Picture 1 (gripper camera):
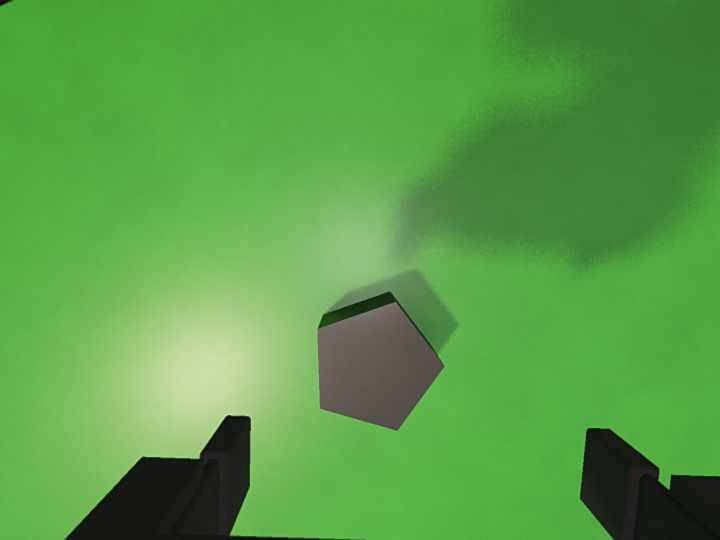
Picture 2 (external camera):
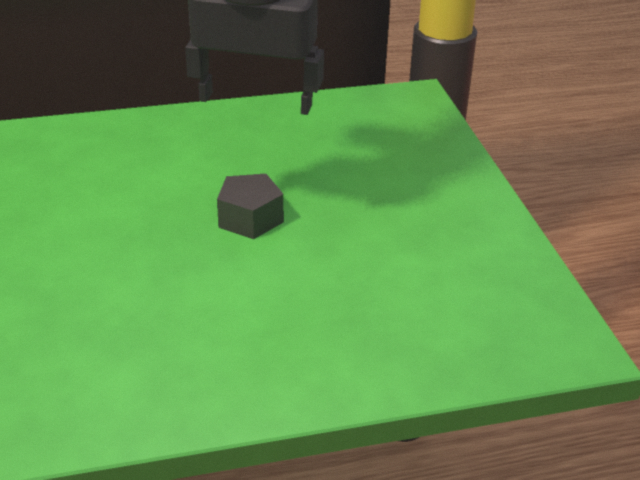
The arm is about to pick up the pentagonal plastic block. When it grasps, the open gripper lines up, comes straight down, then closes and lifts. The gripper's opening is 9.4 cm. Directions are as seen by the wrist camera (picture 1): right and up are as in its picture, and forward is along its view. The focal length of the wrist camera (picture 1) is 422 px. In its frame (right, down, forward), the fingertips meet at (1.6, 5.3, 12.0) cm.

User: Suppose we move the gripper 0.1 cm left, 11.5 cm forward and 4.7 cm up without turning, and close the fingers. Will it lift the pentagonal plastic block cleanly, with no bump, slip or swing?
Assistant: No

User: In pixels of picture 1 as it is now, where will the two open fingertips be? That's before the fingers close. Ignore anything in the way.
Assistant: (303, 278) and (472, 285)
